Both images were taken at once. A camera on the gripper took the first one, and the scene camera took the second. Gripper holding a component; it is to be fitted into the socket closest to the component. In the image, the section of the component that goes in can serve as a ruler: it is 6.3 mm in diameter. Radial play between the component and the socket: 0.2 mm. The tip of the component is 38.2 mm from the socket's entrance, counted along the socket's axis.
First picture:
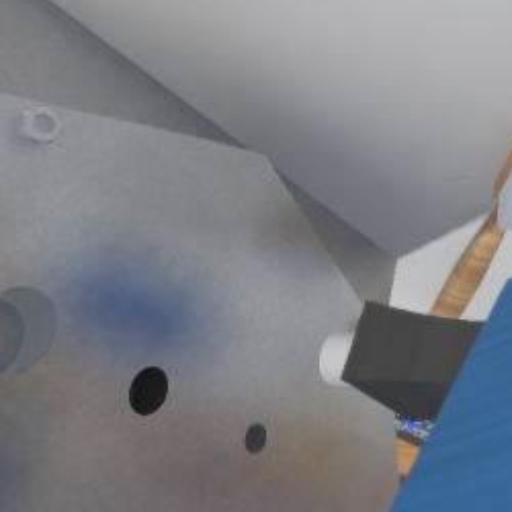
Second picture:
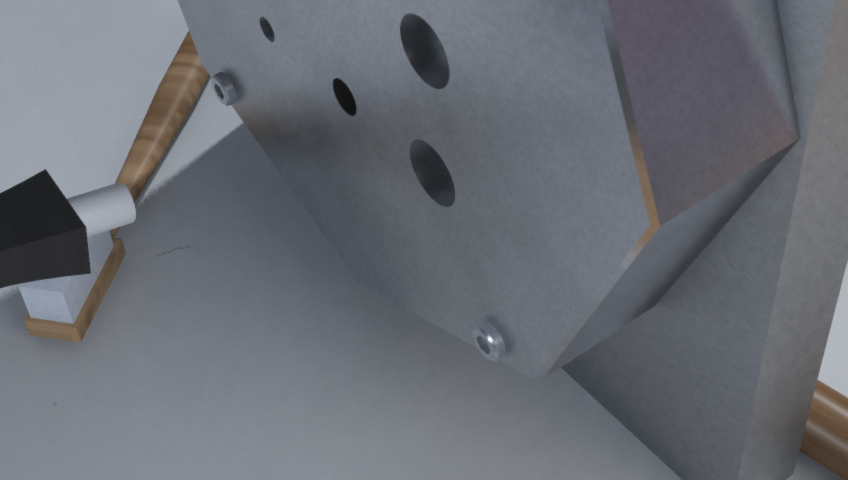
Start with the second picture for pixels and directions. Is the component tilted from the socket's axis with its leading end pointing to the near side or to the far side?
far side

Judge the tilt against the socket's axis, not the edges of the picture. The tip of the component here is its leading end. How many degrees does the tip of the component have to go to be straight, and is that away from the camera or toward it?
4.0°, toward the camera

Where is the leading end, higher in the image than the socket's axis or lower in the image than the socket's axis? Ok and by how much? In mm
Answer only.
higher, 0.9 mm

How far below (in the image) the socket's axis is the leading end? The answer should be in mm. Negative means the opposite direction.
-0.9

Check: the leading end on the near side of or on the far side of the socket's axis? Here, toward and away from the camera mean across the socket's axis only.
far side

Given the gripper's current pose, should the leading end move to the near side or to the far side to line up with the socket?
near side

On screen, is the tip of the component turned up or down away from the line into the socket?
down

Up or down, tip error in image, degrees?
Down 9.2°
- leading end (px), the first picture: (335, 357)
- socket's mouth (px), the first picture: (149, 390)
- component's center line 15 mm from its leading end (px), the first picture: (425, 364)
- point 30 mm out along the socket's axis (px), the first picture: (282, 364)
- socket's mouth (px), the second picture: (344, 97)
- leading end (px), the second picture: (127, 202)
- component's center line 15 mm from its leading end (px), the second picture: (30, 232)
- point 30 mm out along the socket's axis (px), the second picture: (180, 181)
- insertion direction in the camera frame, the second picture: [0.80, -0.46, 0.39]
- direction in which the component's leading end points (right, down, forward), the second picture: [0.83, -0.31, 0.46]
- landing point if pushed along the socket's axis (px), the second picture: (338, 93)
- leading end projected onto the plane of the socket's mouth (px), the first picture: (158, 391)

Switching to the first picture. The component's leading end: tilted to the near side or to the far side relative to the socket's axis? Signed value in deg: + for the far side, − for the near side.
1.1
